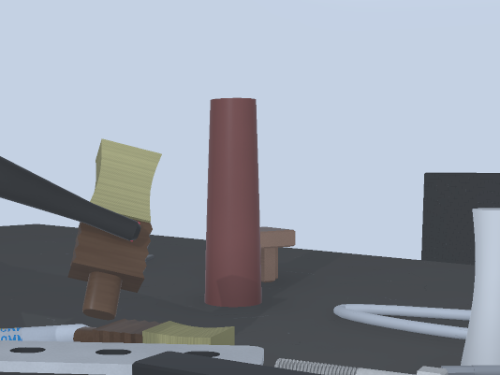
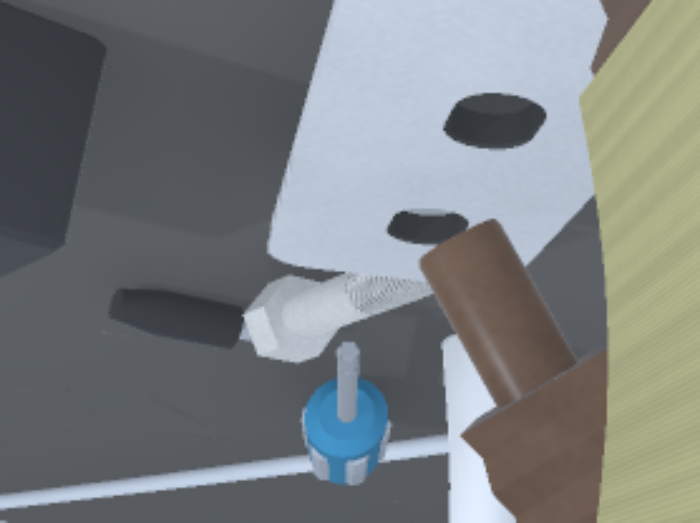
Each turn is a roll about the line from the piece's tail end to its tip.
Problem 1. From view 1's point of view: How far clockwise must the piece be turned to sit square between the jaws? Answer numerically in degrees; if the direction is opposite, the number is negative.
+7

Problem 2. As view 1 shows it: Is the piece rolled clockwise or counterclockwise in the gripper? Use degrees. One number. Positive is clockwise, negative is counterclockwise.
-7

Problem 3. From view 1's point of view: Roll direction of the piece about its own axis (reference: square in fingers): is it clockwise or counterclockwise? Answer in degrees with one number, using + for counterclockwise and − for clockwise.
+7
